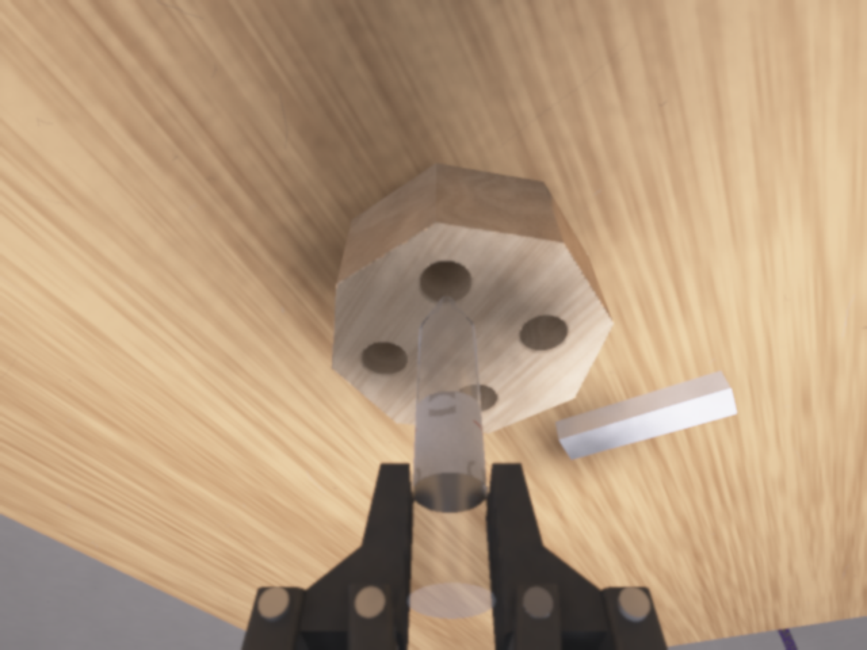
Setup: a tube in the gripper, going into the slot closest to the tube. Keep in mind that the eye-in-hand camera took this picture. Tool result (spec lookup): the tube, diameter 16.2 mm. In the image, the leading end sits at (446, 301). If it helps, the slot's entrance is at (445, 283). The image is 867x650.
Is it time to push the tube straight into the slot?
Yes. It's lined up and straight, so guide it straight in.
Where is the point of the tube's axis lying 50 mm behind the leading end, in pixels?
(448, 430)
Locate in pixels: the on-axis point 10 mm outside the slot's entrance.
(446, 303)
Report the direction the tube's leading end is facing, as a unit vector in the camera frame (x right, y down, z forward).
[0.00, -0.67, 0.74]
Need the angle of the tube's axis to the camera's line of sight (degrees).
38°
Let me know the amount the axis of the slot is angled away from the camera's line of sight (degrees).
36°
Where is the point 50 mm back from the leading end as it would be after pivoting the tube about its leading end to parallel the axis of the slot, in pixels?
(448, 430)
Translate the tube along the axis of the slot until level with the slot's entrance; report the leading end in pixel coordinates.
(446, 283)
